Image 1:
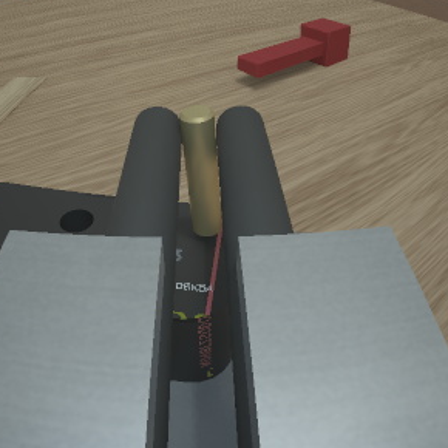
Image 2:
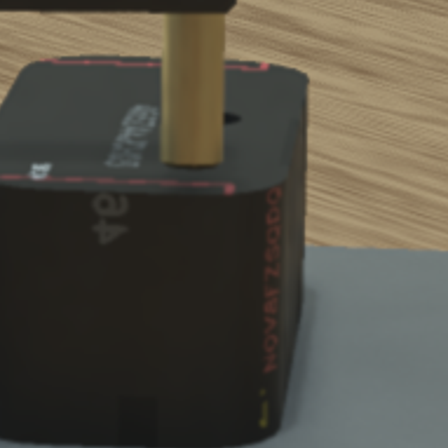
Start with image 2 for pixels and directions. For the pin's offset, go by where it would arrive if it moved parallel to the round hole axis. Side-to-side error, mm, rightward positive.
-1.5 mm
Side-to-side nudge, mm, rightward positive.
1.5 mm
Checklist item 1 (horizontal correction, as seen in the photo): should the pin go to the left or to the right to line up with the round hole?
Right
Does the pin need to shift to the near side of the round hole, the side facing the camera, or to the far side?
far
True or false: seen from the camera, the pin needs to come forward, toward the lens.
False
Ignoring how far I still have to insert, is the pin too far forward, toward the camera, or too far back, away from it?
It's too far forward.
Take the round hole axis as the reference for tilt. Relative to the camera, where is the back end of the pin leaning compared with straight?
Away from the camera
